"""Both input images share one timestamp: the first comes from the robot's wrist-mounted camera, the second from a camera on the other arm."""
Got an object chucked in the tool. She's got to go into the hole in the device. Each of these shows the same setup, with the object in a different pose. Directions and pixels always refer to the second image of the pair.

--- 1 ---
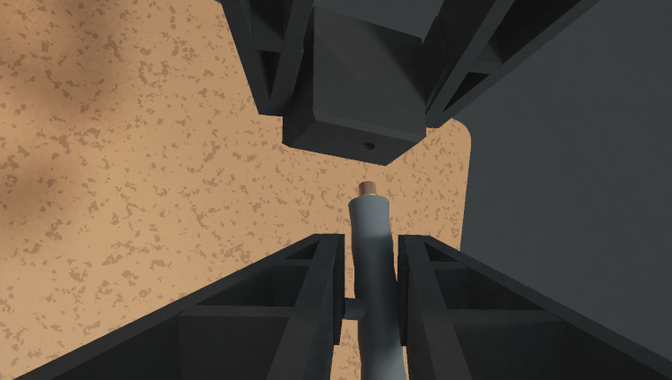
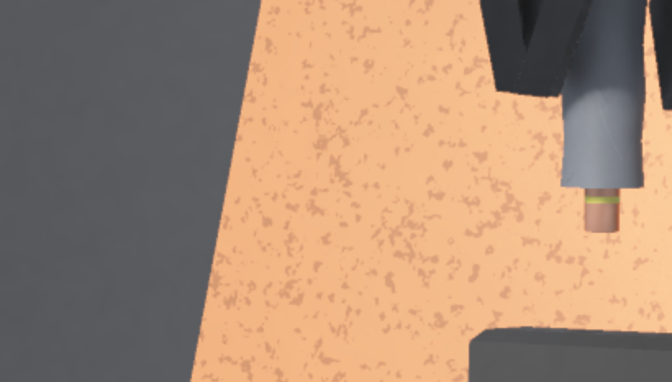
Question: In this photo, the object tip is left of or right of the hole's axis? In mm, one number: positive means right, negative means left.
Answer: 1
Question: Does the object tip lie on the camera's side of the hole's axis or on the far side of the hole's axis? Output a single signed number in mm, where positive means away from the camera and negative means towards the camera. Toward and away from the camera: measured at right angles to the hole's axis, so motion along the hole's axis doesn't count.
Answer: -3

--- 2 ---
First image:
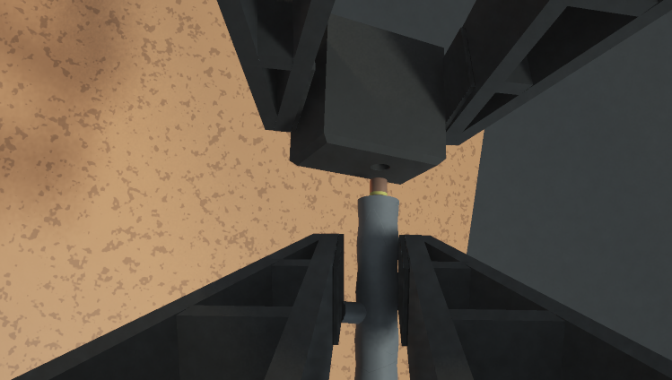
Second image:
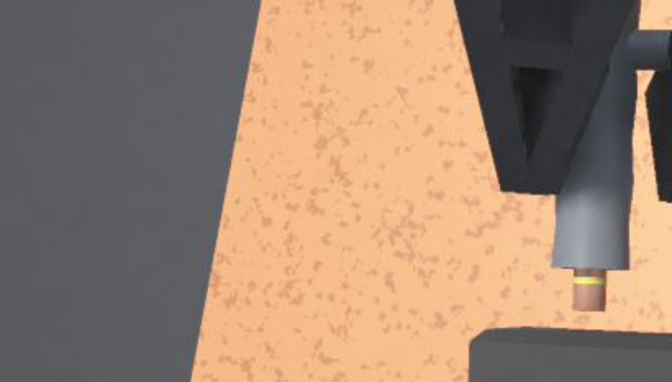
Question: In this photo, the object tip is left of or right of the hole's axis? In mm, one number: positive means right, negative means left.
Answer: 0
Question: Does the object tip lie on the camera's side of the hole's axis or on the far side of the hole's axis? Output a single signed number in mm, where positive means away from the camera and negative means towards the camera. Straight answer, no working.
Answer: 2

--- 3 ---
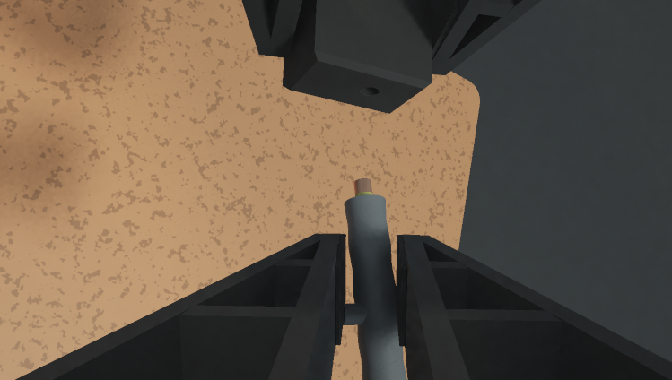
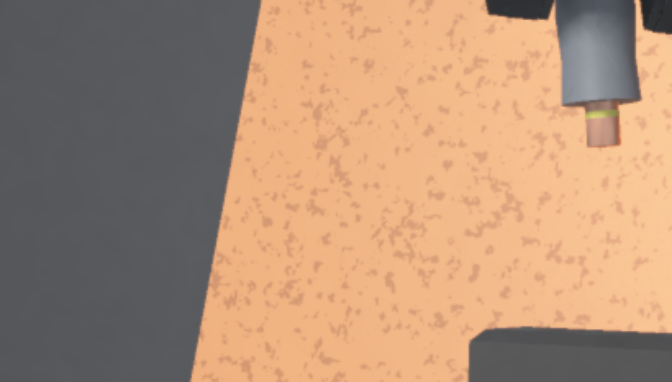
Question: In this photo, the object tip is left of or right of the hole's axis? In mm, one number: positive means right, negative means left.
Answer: 1
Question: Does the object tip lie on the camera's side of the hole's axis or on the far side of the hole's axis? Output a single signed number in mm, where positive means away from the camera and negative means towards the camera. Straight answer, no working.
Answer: 2

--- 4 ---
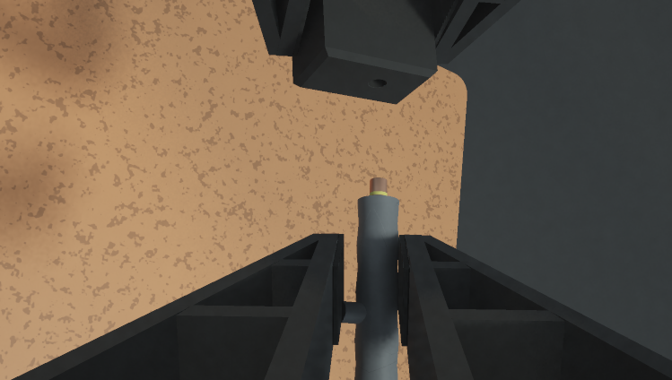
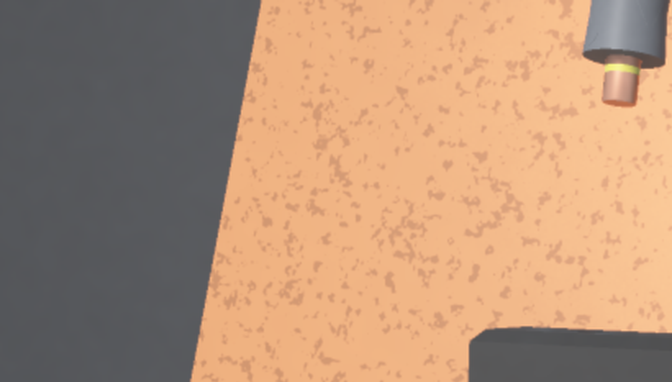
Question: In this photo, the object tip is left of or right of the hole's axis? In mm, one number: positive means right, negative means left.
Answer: 2
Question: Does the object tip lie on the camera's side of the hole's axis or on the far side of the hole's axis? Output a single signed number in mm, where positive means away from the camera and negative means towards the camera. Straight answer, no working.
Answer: -3
